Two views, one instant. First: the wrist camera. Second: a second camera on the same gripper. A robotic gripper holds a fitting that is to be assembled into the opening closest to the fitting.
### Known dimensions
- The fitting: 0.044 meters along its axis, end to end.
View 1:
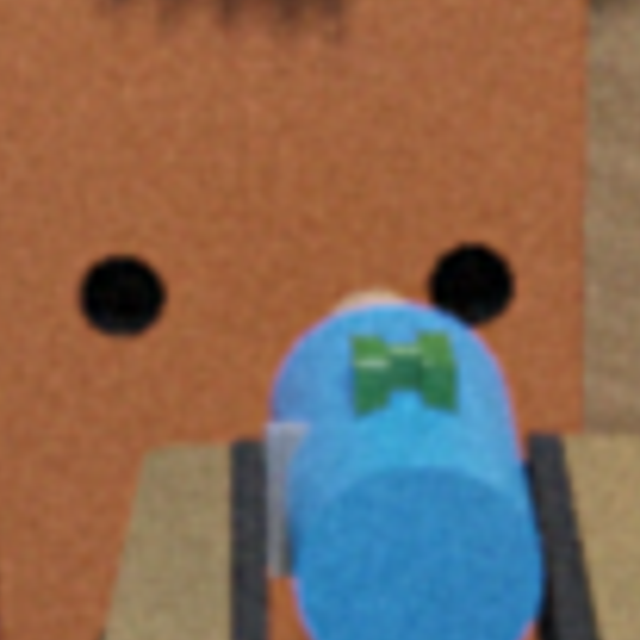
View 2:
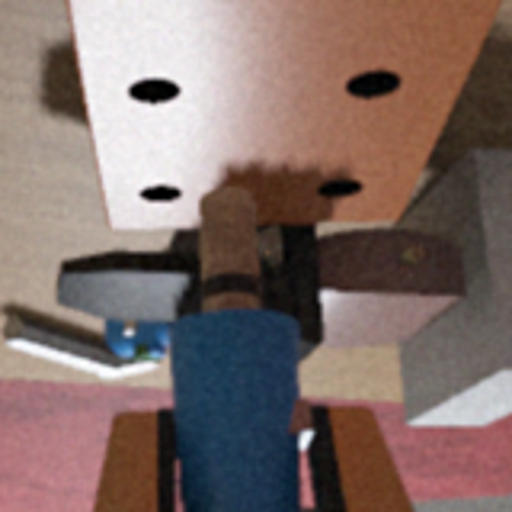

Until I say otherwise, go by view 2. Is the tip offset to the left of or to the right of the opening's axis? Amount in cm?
0.9 cm right

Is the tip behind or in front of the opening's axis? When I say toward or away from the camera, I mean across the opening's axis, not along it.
behind

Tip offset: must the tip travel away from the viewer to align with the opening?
no
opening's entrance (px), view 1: [471, 285]
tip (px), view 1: [373, 334]
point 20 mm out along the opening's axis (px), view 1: [498, 362]
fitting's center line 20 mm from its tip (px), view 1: [390, 428]
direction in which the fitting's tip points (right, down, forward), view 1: [0.00, -0.24, 0.97]
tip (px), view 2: [226, 198]
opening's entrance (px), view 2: [154, 91]
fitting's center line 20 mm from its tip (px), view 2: [233, 343]
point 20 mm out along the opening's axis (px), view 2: [157, 226]
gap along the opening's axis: 1.6 cm
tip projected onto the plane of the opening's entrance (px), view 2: [221, 93]
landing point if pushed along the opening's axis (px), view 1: [362, 276]
